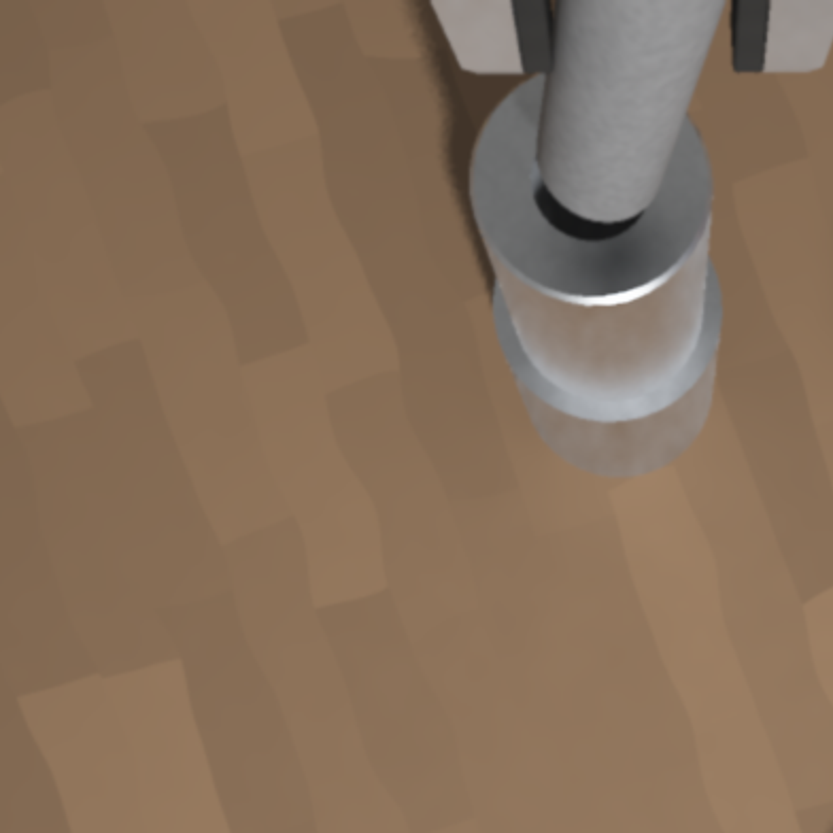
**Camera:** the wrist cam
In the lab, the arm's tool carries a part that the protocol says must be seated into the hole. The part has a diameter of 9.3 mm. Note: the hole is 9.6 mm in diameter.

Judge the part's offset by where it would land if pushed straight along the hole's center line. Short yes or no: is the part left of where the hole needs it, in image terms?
No
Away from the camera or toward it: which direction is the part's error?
Toward the camera.
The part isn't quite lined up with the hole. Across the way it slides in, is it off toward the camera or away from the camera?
toward
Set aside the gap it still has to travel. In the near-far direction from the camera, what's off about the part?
It's too near the camera.
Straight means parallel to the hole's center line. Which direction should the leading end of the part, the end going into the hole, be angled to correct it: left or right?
right
